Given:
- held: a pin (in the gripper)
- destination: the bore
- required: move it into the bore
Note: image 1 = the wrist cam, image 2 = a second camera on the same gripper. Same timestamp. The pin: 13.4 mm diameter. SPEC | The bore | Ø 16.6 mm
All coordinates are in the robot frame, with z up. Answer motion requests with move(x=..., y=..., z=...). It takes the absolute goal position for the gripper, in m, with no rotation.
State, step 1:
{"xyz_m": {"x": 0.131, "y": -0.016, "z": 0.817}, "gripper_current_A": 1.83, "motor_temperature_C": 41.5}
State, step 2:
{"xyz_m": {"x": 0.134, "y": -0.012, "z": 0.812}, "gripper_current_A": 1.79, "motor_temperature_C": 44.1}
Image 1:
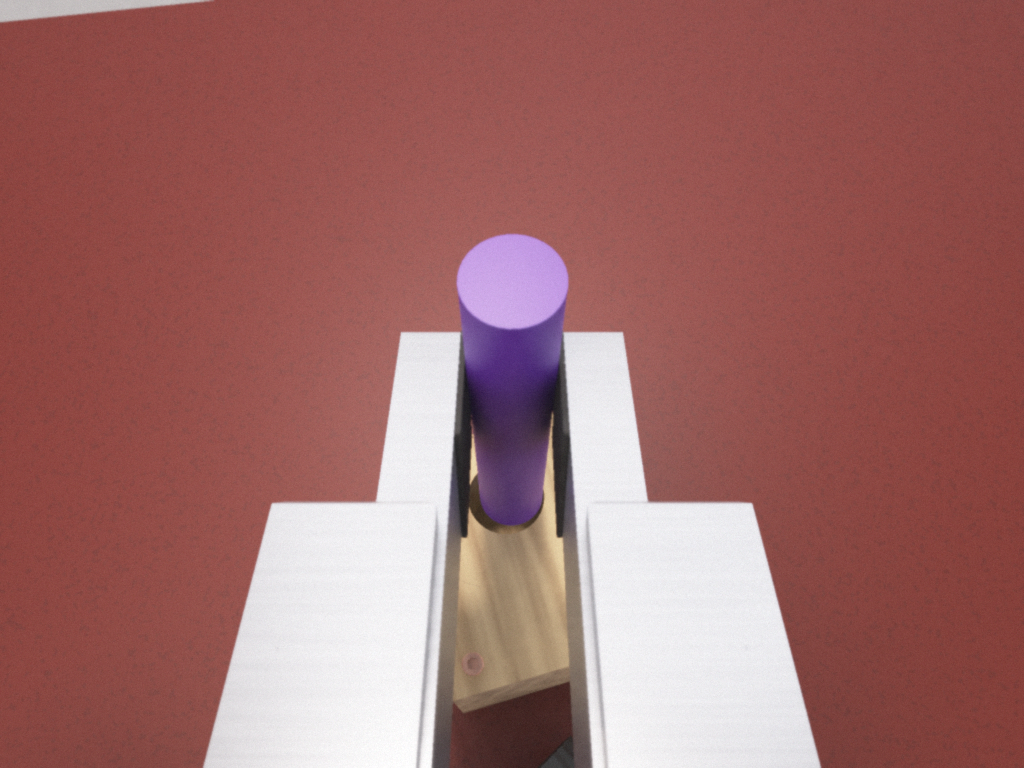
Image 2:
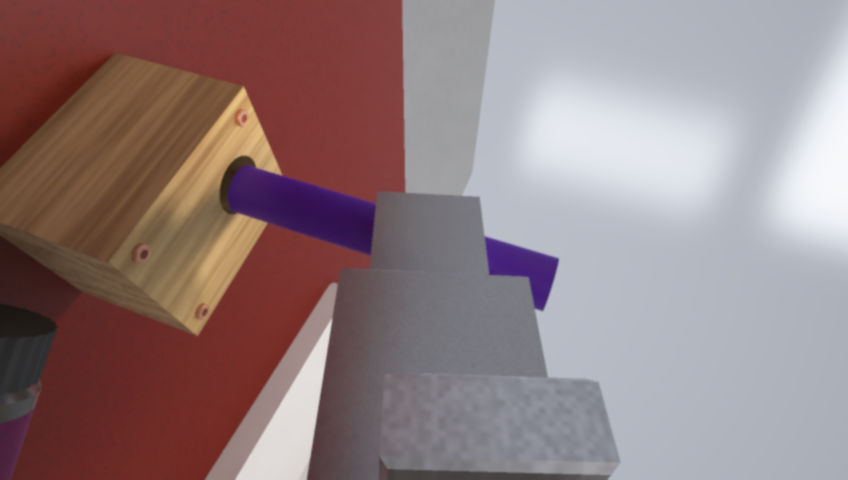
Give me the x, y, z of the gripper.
{"x": 0.134, "y": -0.012, "z": 0.812}
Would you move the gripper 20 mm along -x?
move(x=0.114, y=-0.012, z=0.812)
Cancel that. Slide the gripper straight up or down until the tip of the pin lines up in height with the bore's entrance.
move(x=0.134, y=-0.012, z=0.811)
